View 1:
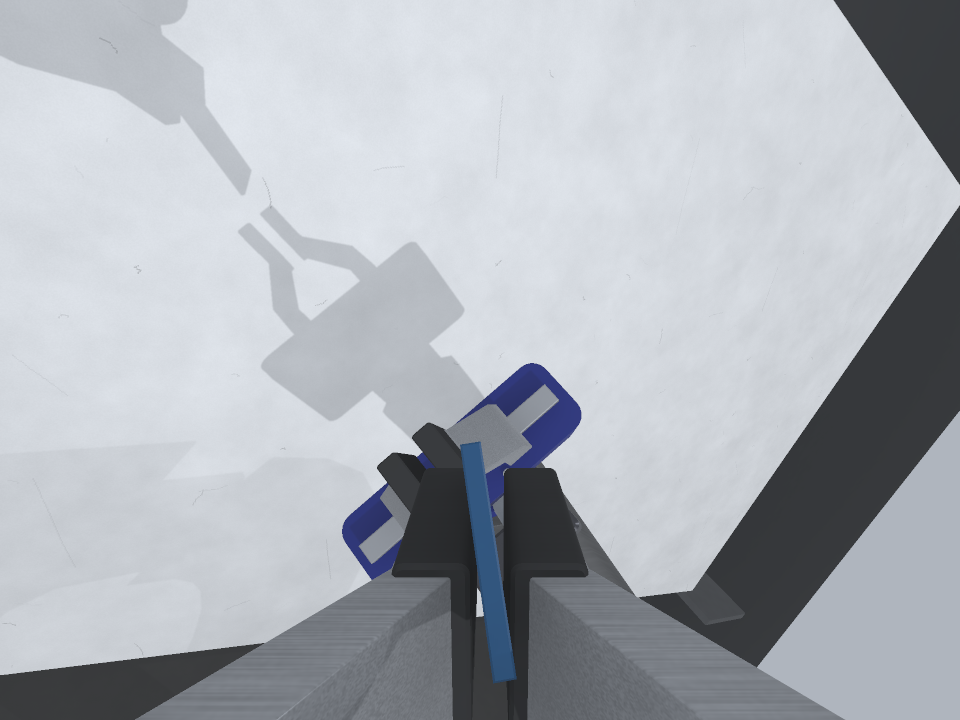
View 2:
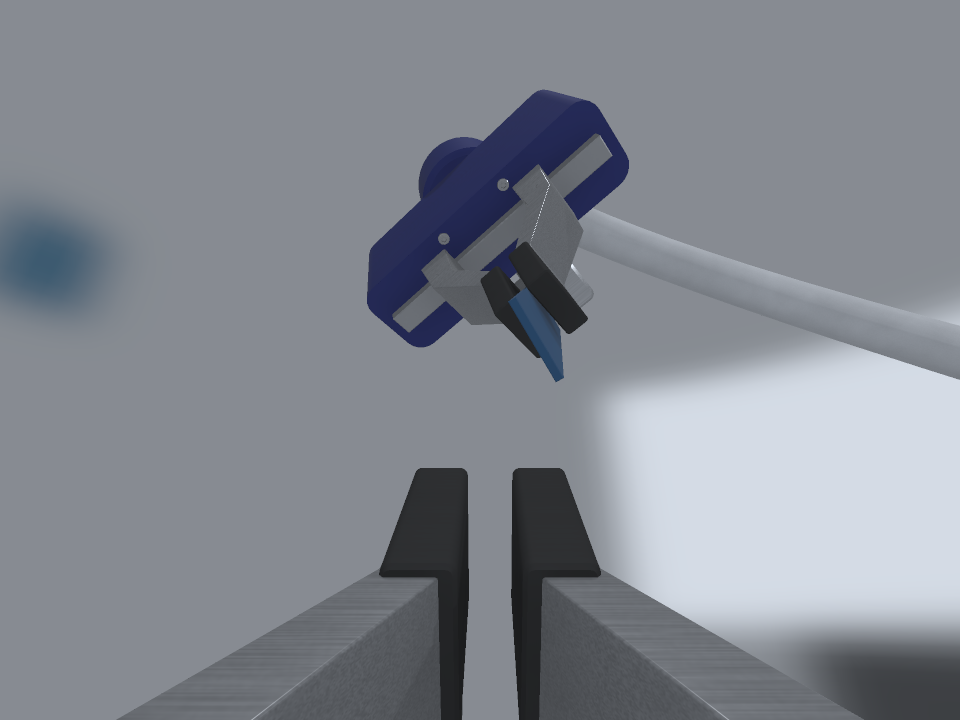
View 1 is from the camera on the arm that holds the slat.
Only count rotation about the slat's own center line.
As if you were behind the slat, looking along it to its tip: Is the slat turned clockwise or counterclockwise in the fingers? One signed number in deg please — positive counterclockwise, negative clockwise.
9
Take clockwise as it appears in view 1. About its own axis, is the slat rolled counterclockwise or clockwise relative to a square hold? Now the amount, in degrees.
counterclockwise, 9°
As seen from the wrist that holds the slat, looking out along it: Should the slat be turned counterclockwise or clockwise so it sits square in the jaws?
clockwise
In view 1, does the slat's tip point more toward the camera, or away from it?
away
